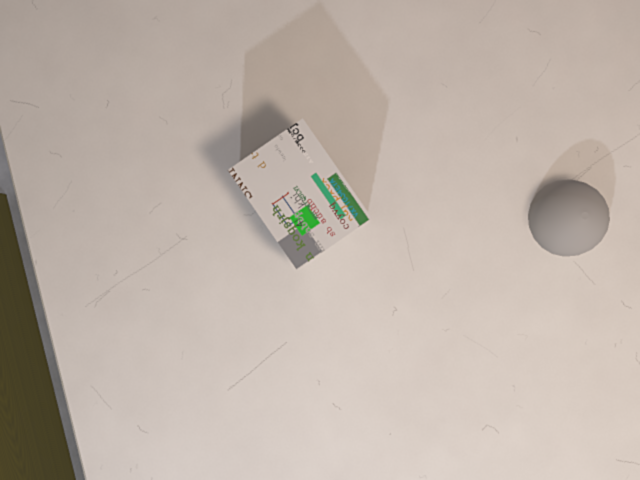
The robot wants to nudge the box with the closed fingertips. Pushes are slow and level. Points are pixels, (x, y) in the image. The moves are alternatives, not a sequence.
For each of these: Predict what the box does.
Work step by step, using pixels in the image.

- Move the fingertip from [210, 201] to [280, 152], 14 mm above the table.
Center of mass: [301, 197]
Looking along the push, its line passes 29 mm left of the center of mass.
Pushing on the left turns it clockwise.
Answer: It slides, and turns clockwise by about 45° (seen from above).

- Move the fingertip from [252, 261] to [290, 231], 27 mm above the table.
Center of mass: [301, 197]
Looking along the push, its line passes 12 mm right of the center of mass.
Pushing on the right turns it counterclockwise.
Answer: It slides, and turns counterclockwise by about 10° (seen from above).

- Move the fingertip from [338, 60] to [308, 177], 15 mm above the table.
Center of mass: [301, 197]
Looking along the push, its line passes 1 mm left of the center of mass.
The fingertip meets that side 41° from head-on, so it slides along it, and the force ends up right of the center of mass.
That turns it counterclockwise.
Answer: It slides, and turns counterclockwise by about 10° (seen from above).
